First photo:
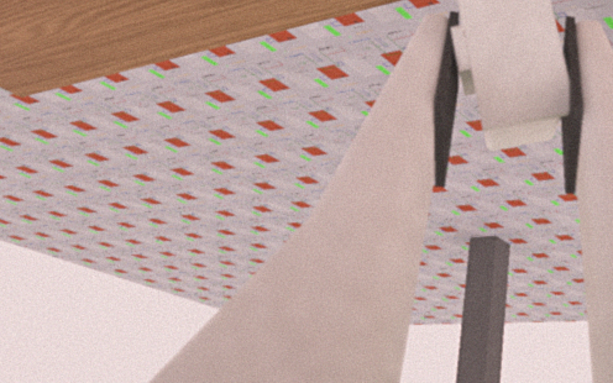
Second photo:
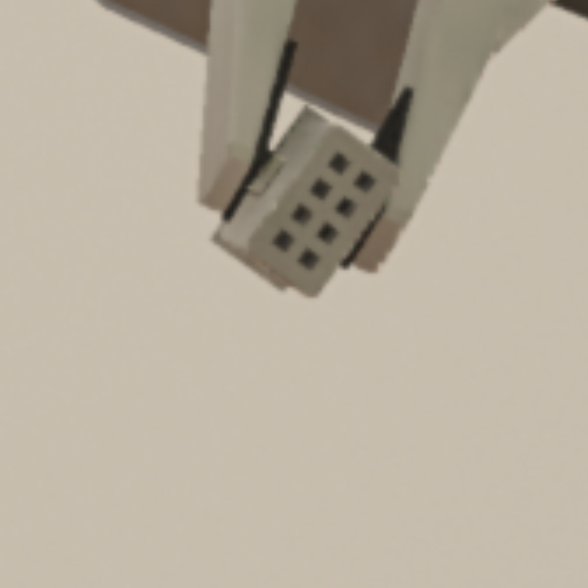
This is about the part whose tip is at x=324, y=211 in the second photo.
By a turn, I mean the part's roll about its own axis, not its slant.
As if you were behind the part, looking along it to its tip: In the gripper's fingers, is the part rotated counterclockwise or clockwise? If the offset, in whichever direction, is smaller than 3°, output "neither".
counterclockwise
